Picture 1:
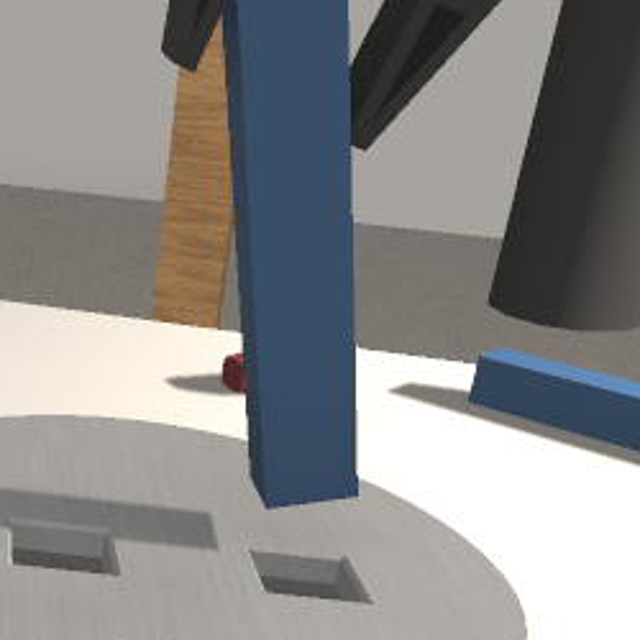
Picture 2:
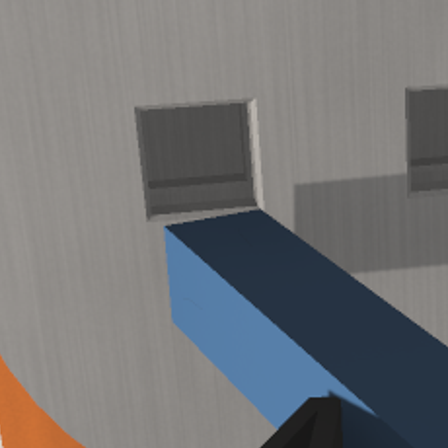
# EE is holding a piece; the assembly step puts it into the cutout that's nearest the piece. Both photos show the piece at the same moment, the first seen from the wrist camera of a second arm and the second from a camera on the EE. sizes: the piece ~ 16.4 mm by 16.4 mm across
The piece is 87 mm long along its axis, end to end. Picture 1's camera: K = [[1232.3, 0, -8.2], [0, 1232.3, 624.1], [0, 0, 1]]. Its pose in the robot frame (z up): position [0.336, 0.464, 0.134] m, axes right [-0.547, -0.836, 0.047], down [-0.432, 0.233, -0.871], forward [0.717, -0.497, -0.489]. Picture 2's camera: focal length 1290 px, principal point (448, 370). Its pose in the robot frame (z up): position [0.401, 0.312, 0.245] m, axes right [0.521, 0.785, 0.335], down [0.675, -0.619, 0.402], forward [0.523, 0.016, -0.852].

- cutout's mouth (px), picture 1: (306, 572)
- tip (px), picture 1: (302, 486)
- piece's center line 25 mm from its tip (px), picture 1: (296, 354)
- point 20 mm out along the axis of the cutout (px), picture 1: (335, 469)
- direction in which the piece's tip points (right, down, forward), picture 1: [0.15, 0.88, 0.45]
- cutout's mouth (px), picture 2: (201, 160)
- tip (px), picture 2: (216, 265)
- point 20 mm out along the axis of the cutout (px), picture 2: (213, 196)
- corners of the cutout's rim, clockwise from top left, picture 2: (140, 111), (250, 103), (258, 207), (152, 217)
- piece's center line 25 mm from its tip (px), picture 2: (280, 321)
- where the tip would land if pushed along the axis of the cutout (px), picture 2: (209, 243)
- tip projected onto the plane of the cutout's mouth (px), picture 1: (288, 538)

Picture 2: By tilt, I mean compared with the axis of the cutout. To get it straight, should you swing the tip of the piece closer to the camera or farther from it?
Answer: farther

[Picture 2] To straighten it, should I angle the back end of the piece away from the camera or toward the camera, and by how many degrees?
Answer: Toward the camera, 5 degrees

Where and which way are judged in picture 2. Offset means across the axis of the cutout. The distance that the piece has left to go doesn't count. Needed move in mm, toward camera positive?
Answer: 14.1 mm

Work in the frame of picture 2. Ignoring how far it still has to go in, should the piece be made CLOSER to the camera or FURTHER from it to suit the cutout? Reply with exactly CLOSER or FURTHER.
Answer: CLOSER

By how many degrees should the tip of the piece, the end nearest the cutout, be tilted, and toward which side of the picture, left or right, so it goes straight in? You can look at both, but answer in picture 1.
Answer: 16° to the left

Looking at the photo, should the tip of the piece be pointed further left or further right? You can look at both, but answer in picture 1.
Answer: It should be pointed further left.
